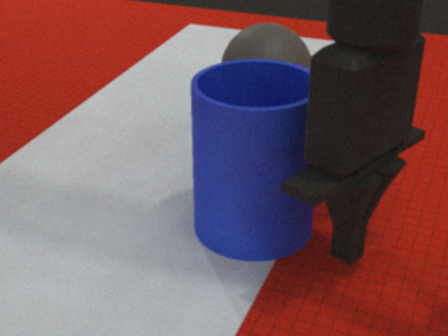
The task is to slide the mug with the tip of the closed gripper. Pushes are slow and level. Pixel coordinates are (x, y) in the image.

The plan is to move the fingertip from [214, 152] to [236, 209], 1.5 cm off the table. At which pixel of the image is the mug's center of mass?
[264, 166]

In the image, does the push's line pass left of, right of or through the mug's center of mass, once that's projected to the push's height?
Left of it

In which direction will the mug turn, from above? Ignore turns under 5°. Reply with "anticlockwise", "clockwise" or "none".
anticlockwise
